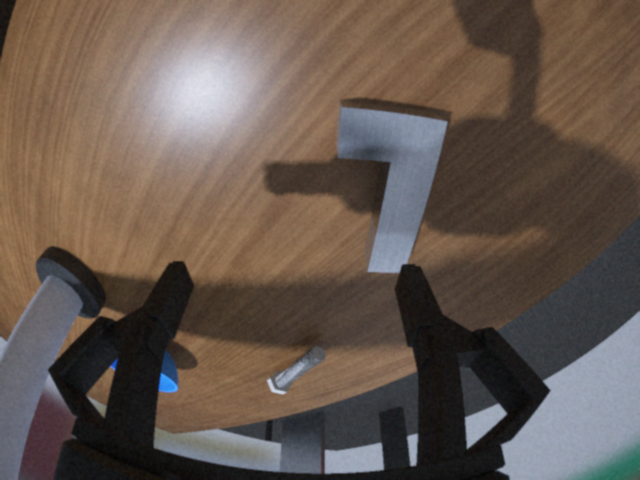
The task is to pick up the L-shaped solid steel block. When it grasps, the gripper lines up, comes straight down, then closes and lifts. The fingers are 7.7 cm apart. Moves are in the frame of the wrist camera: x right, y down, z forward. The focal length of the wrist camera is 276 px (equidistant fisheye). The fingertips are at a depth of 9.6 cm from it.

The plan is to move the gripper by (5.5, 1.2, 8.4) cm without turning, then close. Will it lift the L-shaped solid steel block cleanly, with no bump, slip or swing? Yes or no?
No

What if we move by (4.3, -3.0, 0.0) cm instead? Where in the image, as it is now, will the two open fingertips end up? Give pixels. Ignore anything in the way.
(302, 190) and (493, 199)

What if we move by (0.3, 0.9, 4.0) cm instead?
(230, 281) and (380, 283)

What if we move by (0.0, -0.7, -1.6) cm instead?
(168, 257) and (412, 260)

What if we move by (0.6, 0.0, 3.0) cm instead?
(230, 266) and (393, 268)

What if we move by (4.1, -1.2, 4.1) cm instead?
(303, 240) and (448, 242)

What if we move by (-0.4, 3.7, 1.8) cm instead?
(206, 347) and (374, 352)

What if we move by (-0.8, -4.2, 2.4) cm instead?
(199, 177) and (364, 175)

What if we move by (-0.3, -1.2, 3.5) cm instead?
(215, 241) and (372, 243)
